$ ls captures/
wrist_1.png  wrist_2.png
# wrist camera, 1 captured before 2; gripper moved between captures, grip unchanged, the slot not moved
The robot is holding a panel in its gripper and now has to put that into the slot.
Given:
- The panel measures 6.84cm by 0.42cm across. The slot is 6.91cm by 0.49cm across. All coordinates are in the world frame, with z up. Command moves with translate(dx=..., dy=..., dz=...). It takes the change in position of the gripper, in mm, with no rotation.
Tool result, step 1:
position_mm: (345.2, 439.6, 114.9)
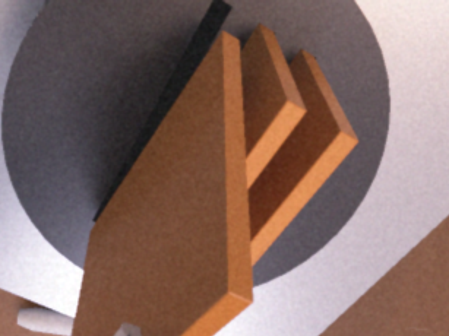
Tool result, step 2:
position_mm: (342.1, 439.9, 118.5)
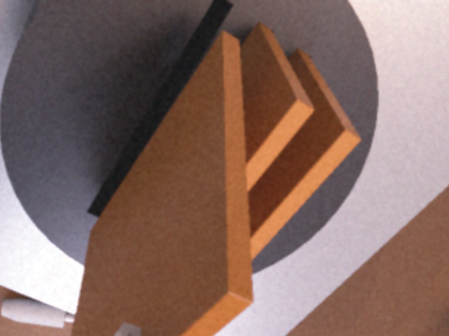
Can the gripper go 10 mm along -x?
translate(dx=-10.0, dy=0.0, dz=0.0)
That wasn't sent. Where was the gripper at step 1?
(345.2, 439.6, 114.9)
